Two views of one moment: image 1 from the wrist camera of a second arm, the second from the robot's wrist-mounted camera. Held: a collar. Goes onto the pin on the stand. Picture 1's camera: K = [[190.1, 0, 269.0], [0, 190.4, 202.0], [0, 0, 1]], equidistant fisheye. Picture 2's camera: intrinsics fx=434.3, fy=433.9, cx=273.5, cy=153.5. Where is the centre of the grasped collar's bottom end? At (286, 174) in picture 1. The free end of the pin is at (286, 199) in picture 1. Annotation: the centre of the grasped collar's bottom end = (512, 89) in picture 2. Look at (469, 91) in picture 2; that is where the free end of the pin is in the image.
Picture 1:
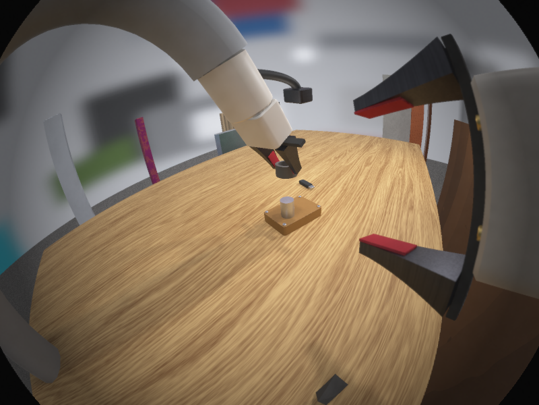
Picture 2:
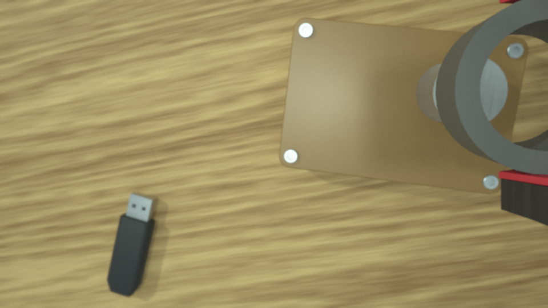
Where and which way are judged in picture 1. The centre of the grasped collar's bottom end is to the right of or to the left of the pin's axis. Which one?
right

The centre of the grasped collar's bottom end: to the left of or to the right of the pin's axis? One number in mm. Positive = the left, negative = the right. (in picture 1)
-2.6

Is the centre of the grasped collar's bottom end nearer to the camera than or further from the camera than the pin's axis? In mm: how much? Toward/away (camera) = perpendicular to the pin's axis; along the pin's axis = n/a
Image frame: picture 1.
2.7 mm further

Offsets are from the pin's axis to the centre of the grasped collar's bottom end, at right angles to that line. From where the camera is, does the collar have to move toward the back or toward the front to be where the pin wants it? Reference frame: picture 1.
front

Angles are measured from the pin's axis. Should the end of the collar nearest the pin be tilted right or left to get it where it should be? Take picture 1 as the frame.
right

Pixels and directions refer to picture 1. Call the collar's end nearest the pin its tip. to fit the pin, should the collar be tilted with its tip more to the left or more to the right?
right

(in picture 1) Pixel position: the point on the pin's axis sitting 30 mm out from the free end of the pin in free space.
(285, 184)

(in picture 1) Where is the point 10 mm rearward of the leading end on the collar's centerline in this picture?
(286, 169)

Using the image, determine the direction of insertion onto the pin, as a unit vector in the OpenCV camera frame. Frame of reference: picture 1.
[0.11, 0.87, 0.49]

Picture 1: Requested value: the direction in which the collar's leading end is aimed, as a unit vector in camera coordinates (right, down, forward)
[0.07, 0.87, 0.48]

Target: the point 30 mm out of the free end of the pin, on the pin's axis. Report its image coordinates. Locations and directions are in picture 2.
(503, 89)

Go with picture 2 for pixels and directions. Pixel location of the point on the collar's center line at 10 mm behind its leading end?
(528, 87)

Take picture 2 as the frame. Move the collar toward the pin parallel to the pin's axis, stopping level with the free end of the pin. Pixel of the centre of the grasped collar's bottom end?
(458, 92)

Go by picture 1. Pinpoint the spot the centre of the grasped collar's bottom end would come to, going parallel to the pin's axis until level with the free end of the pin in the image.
(288, 198)
